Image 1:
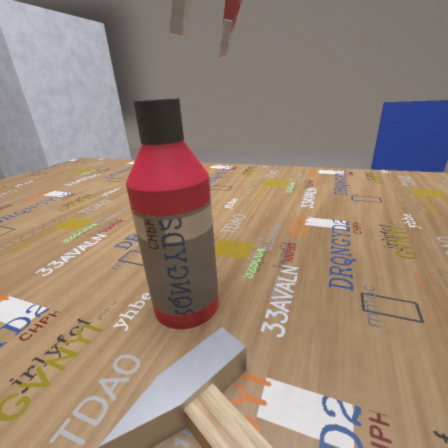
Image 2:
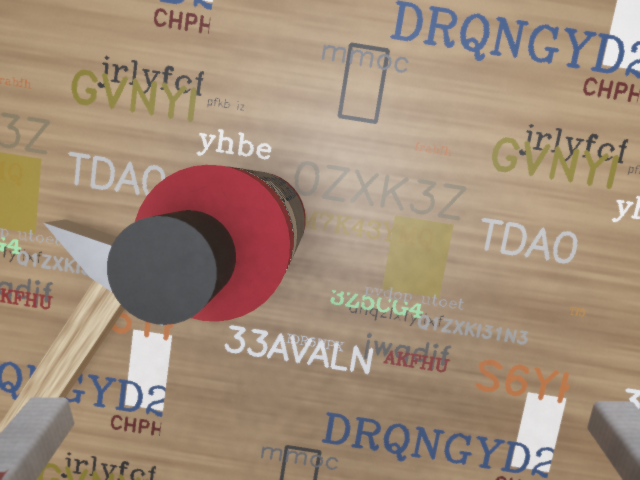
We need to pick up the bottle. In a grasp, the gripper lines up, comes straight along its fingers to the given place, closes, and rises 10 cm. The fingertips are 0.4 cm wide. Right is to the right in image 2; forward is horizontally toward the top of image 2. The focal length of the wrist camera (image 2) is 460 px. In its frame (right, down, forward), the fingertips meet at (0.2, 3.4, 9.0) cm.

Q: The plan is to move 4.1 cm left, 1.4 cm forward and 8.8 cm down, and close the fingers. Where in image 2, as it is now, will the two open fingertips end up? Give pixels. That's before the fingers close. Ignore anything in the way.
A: (90, 263) and (353, 264)

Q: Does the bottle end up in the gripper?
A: Yes

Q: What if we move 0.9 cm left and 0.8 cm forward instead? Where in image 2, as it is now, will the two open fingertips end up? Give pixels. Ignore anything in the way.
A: (22, 371) and (542, 374)

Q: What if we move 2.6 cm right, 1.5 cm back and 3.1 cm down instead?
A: (235, 407) and (618, 410)
